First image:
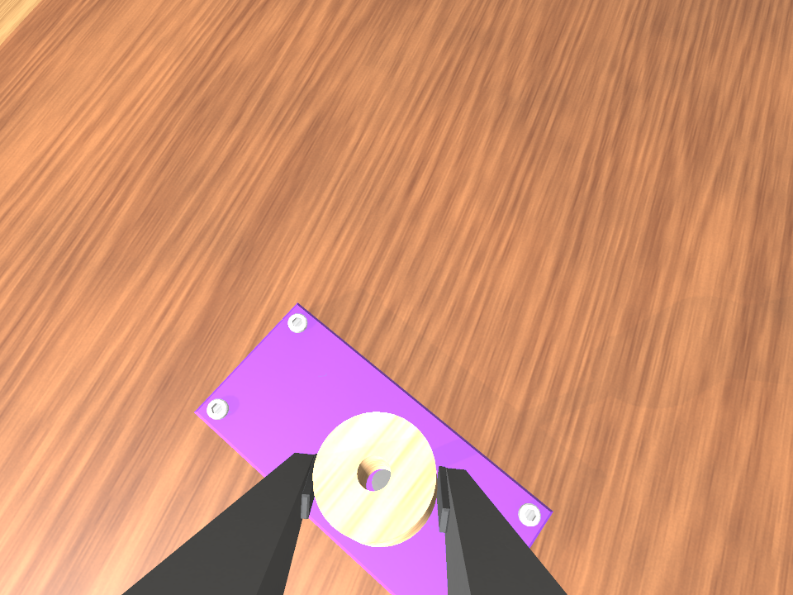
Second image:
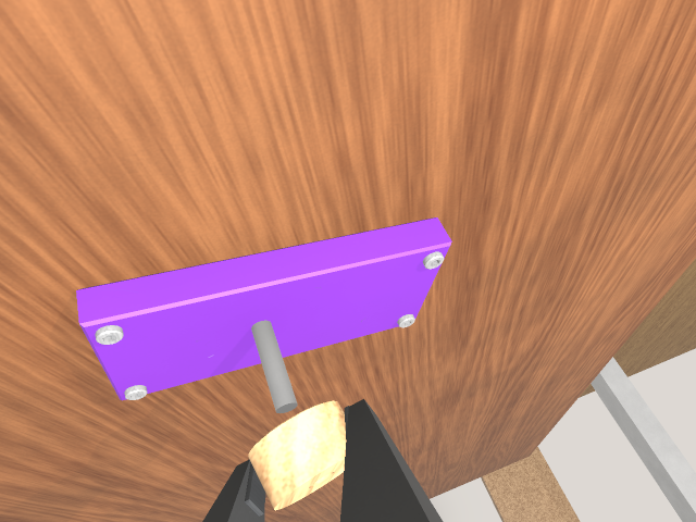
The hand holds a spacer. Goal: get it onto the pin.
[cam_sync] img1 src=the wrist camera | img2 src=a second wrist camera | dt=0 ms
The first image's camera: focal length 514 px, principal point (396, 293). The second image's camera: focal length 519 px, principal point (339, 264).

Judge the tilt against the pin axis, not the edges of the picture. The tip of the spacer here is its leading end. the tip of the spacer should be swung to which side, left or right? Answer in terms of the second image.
right

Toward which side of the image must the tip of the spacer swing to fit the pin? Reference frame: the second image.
Right

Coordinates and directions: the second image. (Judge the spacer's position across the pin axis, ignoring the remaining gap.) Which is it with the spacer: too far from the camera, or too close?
Too close to the camera, 0.9 mm.

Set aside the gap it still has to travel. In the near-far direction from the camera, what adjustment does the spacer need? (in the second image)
Move it farther from the camera.

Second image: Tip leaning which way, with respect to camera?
Toward the camera.

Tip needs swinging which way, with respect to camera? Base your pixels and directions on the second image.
Away from the camera.

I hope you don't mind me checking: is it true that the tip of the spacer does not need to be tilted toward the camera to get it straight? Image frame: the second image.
Yes
